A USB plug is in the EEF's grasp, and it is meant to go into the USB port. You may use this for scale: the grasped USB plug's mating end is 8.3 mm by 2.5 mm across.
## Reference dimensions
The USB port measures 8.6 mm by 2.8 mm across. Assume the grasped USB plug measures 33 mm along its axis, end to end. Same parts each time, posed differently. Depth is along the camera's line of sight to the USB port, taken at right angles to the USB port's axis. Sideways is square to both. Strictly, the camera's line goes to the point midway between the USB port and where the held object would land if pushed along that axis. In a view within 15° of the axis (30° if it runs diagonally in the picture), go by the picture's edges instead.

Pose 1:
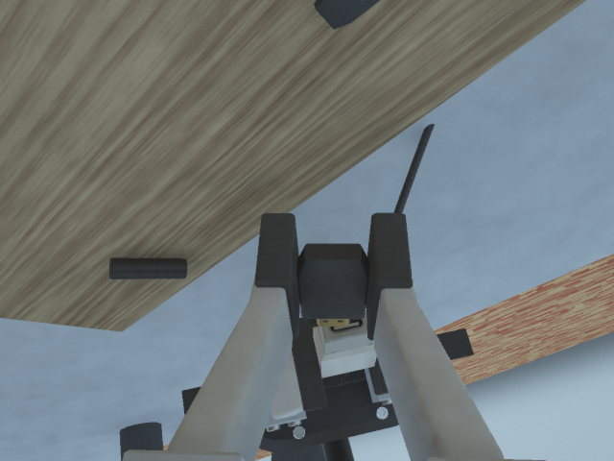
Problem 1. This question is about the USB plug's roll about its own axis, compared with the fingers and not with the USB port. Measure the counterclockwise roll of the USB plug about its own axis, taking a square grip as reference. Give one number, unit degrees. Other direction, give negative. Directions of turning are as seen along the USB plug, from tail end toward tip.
0
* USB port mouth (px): (346, 324)
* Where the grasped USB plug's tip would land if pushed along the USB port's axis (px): (332, 327)
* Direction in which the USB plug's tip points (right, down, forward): [0.04, 0.58, 0.82]

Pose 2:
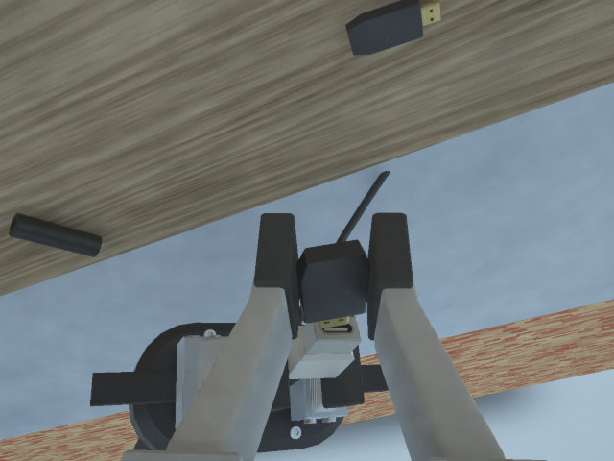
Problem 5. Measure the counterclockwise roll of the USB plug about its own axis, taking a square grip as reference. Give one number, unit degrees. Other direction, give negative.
11
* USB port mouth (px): (337, 328)
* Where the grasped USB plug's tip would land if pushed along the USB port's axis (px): (327, 328)
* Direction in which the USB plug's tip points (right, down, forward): [0.04, 0.58, 0.82]

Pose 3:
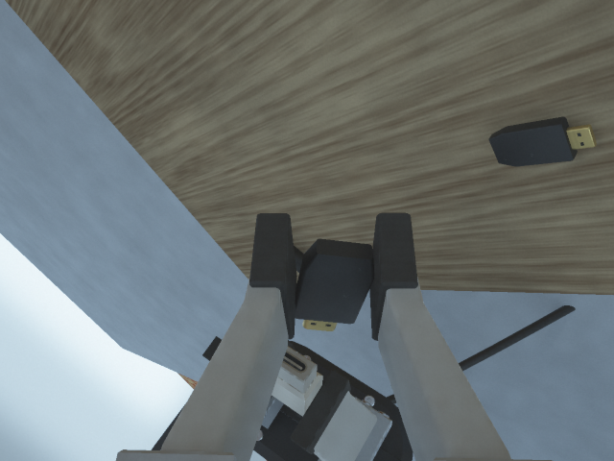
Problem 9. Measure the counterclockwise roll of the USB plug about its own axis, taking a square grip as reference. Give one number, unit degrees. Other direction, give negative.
0
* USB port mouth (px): (292, 361)
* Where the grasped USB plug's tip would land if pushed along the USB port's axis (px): (315, 375)
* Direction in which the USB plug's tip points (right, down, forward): [-0.14, 0.61, 0.78]

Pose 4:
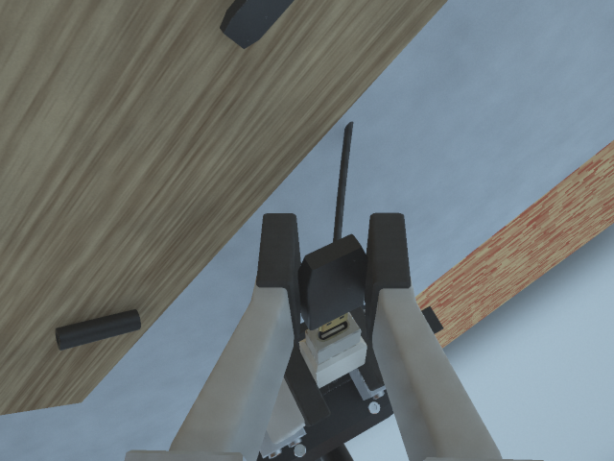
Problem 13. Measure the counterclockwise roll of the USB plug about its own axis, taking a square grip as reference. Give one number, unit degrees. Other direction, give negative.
30
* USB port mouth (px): (332, 329)
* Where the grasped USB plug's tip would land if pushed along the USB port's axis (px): (332, 330)
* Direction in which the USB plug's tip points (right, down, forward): [0.04, 0.58, 0.82]

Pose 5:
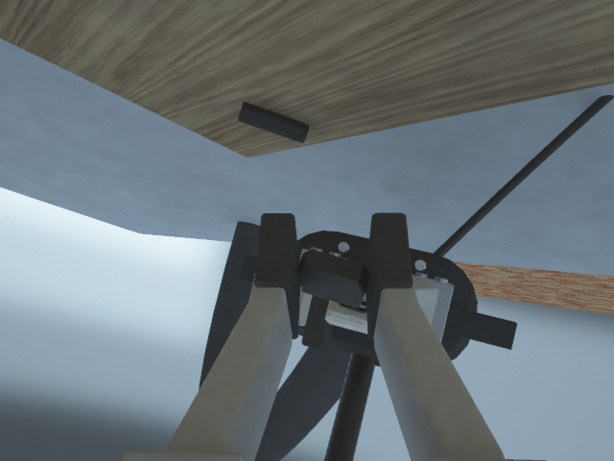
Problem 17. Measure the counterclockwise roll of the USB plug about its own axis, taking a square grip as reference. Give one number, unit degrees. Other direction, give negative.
-16
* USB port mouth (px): (354, 303)
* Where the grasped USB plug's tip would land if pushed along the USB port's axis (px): (334, 300)
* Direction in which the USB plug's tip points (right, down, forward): [0.04, 0.31, 0.95]

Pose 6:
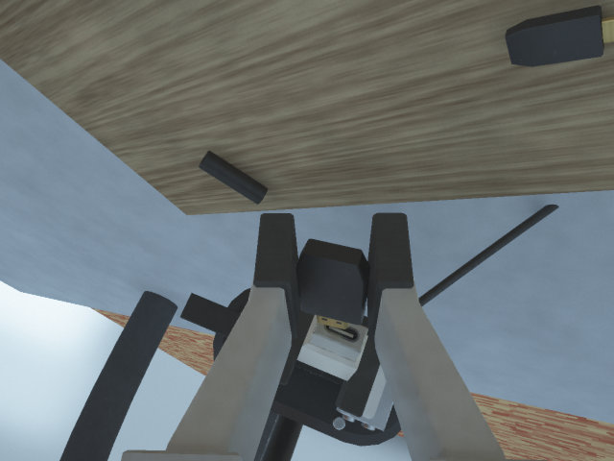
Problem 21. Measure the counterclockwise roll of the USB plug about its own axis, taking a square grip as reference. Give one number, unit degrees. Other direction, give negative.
-14
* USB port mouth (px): (341, 330)
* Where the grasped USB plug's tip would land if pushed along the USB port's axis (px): (331, 325)
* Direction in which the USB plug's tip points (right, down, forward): [0.04, 0.58, 0.82]

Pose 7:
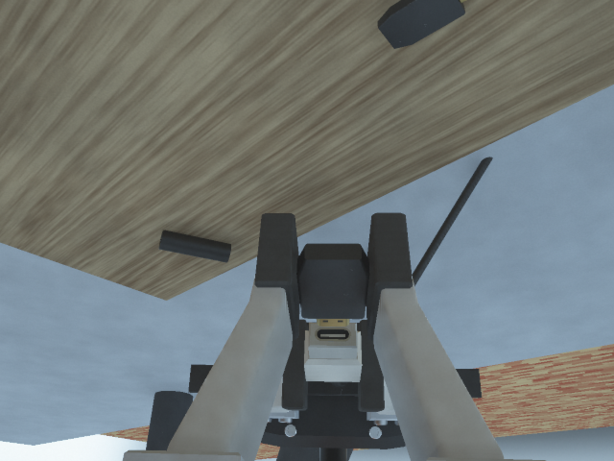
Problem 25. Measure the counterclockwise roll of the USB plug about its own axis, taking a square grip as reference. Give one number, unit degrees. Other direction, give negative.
0
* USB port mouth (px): (332, 334)
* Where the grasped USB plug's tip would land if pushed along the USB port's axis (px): (332, 334)
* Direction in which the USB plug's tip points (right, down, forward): [0.04, 0.58, 0.82]

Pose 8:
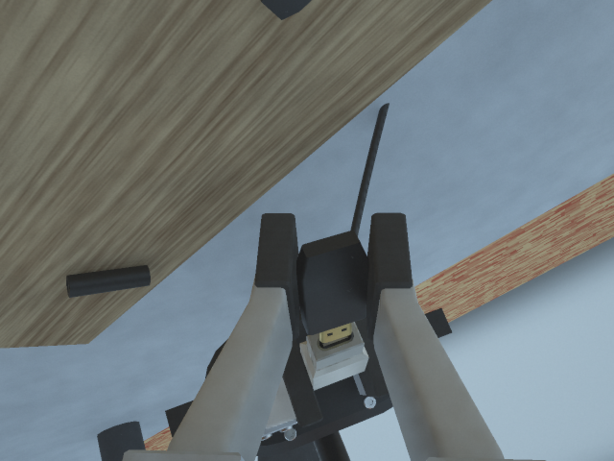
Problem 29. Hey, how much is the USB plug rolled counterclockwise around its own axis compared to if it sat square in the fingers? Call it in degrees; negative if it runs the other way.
20
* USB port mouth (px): (335, 339)
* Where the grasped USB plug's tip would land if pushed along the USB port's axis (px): (335, 339)
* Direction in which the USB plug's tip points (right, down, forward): [0.07, 0.70, 0.71]
